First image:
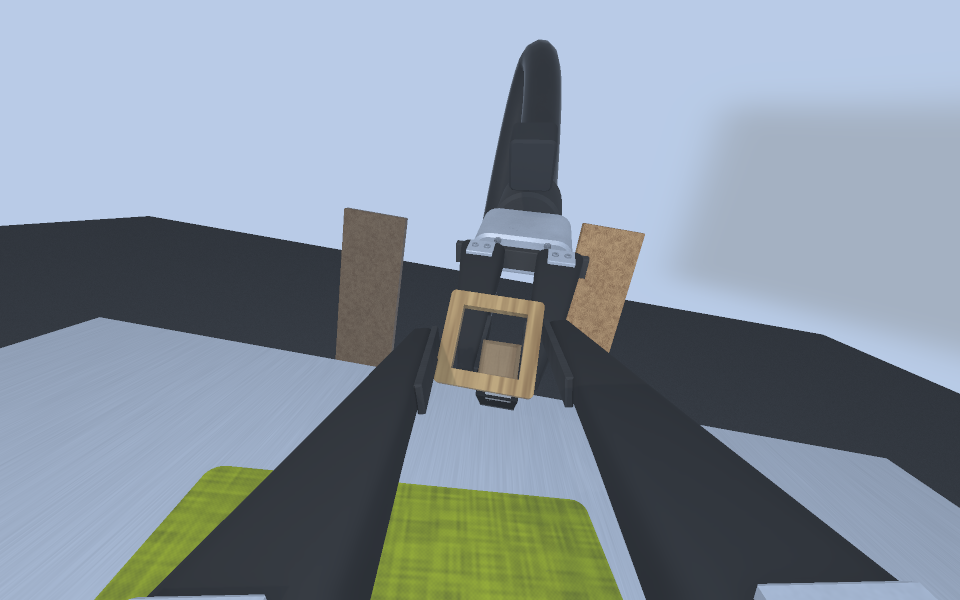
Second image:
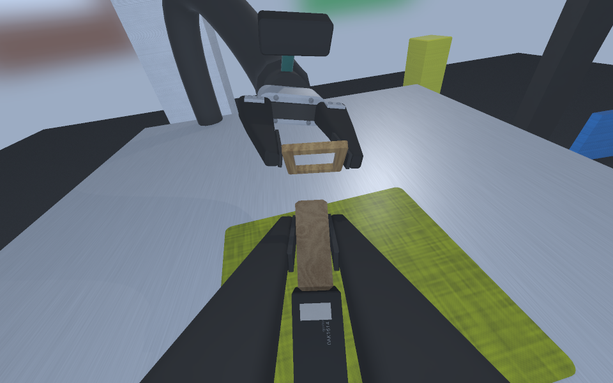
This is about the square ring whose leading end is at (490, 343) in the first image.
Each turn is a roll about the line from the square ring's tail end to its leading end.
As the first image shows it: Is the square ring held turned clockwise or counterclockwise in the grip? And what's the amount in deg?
12.9° clockwise
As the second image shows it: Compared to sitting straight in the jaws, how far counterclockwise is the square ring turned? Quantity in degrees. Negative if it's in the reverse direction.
+12.9
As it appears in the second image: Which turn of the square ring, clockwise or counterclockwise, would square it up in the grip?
Clockwise
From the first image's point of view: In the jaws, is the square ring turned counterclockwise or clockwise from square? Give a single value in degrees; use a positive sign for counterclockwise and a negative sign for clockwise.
-12.9
